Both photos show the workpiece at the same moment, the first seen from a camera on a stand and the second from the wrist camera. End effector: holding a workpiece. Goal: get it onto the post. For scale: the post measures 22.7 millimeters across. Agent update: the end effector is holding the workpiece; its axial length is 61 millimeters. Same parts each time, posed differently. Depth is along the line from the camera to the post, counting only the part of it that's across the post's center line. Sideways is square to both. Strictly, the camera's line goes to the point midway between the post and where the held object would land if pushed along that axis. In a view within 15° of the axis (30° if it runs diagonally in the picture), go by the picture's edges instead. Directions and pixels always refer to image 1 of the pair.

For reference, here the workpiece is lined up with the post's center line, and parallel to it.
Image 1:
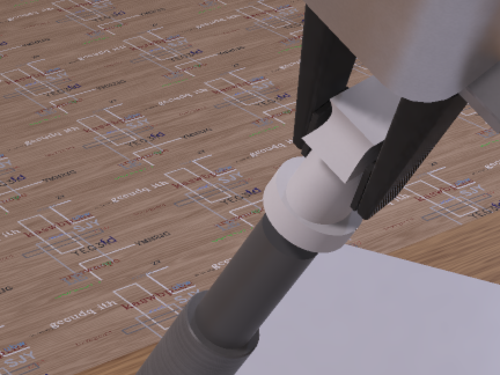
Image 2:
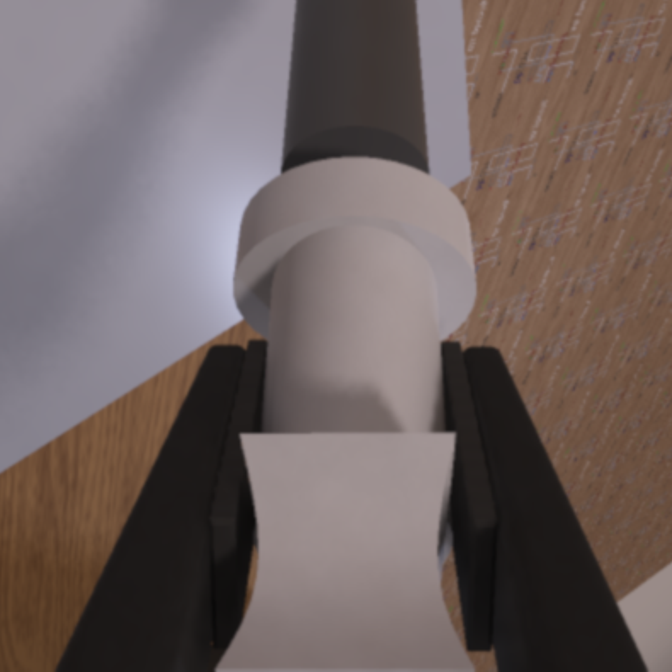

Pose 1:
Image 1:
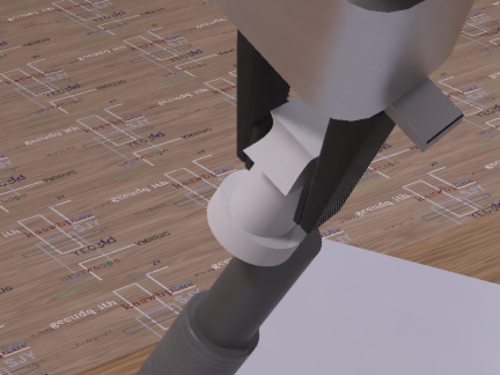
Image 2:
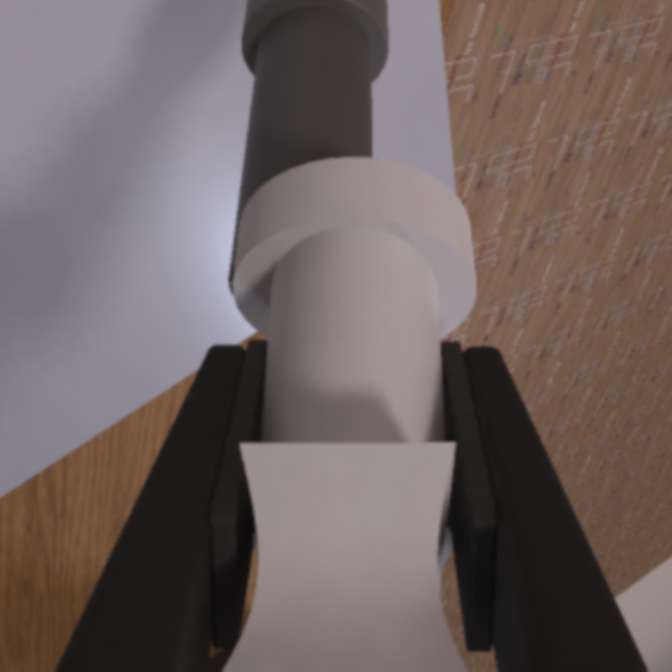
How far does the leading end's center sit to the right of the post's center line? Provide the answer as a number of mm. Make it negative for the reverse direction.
-12

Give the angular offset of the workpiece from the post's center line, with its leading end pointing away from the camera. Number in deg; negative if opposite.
-1

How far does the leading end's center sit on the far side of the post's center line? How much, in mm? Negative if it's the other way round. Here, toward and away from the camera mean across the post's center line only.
-12

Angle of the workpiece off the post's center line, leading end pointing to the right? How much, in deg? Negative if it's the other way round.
0
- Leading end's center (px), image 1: (250, 226)
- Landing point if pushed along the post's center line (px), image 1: (248, 230)
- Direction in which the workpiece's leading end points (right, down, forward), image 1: [-0.42, 0.60, 0.68]

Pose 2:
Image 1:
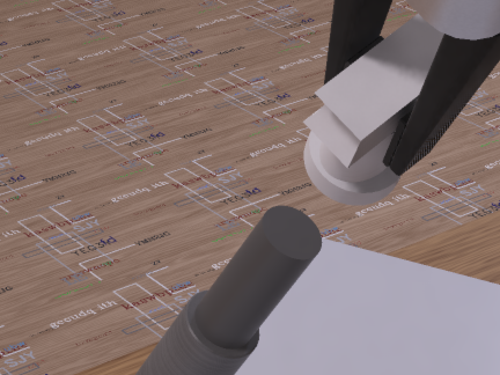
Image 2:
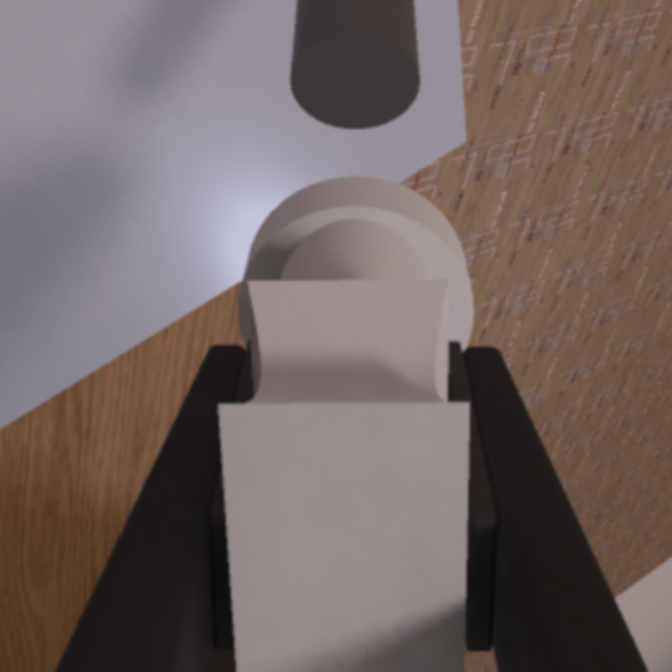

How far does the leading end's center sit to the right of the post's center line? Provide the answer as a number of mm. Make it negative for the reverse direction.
1

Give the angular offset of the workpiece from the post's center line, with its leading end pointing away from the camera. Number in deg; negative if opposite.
23

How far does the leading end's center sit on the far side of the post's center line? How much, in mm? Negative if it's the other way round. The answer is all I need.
6

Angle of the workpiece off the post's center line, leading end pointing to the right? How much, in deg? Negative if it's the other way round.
6
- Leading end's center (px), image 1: (352, 160)
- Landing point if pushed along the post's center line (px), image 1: (303, 224)
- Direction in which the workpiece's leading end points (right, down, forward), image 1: [-0.13, 0.40, 0.91]

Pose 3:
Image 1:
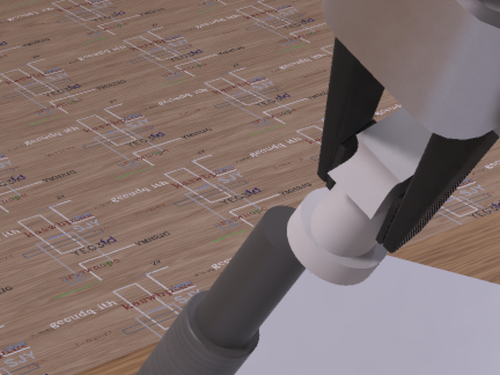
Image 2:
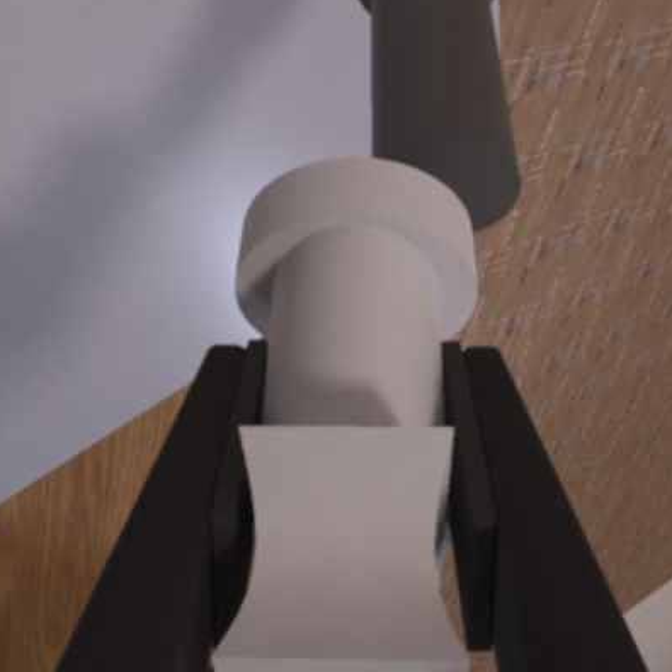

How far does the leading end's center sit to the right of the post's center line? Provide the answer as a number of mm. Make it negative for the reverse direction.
13

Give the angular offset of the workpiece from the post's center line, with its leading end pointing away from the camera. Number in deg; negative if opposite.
1

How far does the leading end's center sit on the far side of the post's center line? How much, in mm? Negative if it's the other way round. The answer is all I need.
-5
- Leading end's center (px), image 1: (330, 245)
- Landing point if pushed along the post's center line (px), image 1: (316, 262)
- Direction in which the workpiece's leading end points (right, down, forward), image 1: [-0.41, 0.59, 0.70]

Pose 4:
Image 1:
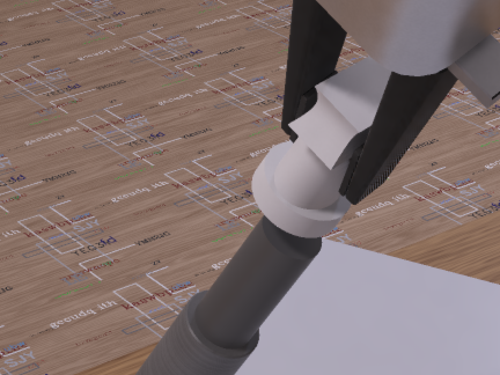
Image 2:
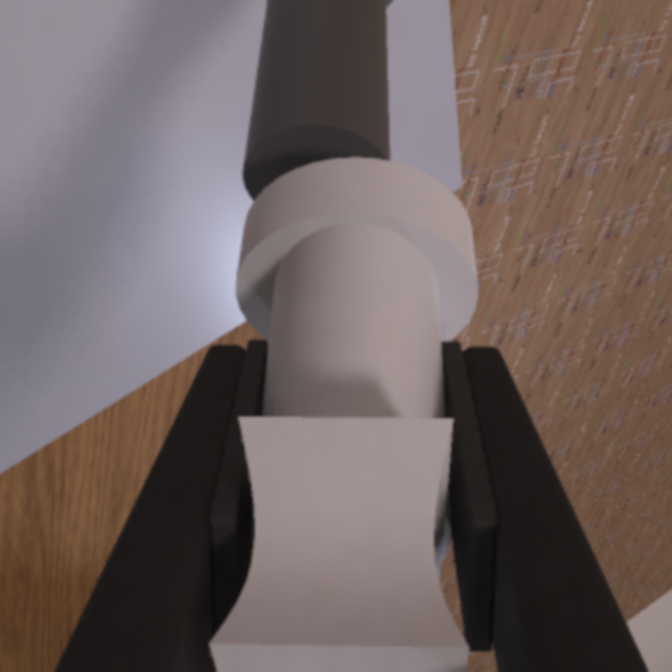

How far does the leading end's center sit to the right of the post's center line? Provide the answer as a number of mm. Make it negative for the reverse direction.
-6

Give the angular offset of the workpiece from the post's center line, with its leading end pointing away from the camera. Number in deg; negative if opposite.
1

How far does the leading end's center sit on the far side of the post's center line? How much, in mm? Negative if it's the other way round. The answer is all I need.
2
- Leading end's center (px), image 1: (295, 198)
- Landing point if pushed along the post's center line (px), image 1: (280, 218)
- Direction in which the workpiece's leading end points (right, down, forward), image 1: [-0.40, 0.58, 0.71]

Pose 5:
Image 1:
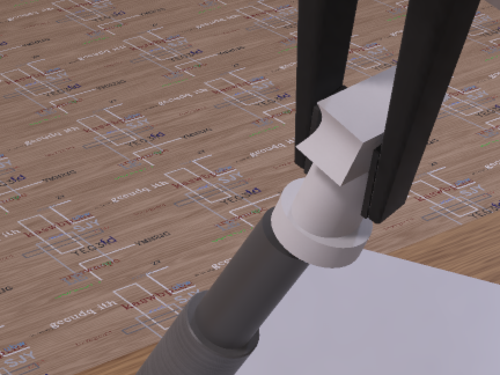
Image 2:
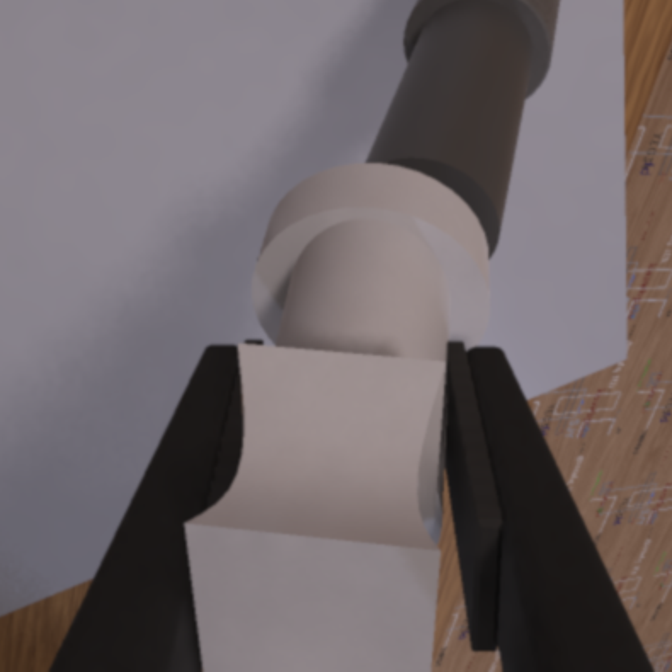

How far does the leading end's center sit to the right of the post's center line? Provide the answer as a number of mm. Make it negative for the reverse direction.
7

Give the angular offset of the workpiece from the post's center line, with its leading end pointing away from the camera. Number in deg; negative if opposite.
-2

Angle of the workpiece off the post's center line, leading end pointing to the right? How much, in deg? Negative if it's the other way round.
8
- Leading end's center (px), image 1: (316, 232)
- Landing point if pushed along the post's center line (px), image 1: (309, 241)
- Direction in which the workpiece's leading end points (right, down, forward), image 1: [-0.32, 0.69, 0.65]
